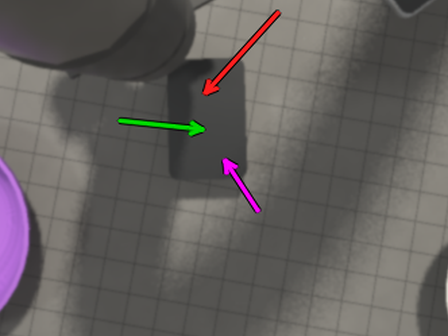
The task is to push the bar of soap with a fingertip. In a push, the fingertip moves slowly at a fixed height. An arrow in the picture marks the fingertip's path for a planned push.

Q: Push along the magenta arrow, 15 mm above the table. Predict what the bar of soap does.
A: It slides along with almost no turn.
